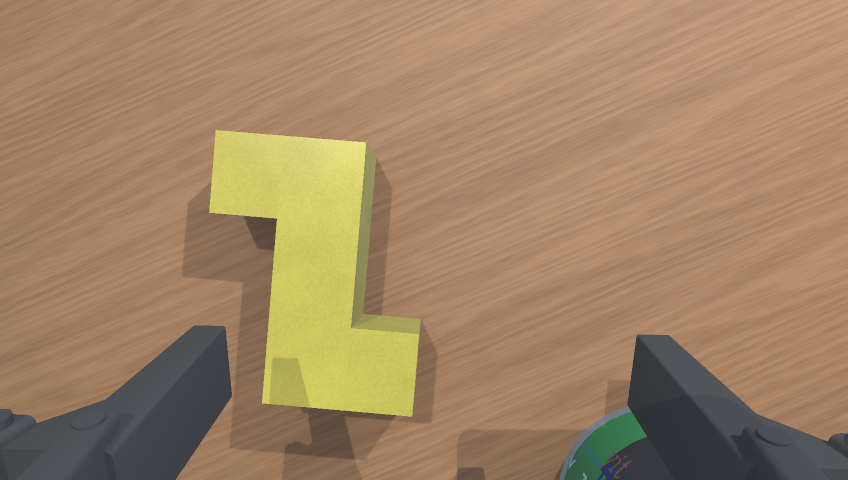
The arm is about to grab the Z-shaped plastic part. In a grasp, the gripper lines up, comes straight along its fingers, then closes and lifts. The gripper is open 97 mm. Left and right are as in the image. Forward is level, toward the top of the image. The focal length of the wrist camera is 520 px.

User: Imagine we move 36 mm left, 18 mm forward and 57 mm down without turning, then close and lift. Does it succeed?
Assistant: Yes.
